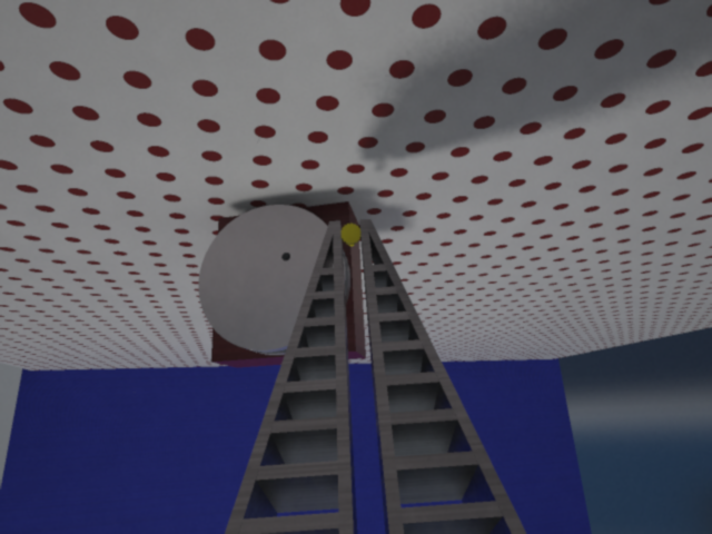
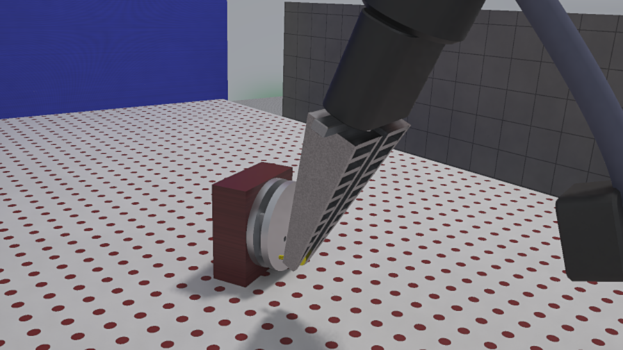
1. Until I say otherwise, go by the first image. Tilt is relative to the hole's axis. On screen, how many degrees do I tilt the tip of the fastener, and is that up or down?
11°, down
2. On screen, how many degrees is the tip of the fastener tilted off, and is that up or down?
11°, up
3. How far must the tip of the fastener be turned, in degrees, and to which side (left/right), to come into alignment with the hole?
10 degrees, right
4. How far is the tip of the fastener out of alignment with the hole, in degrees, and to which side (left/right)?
10 degrees, left
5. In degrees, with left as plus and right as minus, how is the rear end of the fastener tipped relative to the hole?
-10°
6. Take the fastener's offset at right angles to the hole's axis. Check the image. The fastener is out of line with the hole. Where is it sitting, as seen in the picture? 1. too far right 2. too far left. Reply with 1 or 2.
1
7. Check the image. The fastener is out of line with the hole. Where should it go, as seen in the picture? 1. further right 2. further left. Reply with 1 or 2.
2
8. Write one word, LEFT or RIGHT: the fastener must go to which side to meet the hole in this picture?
LEFT
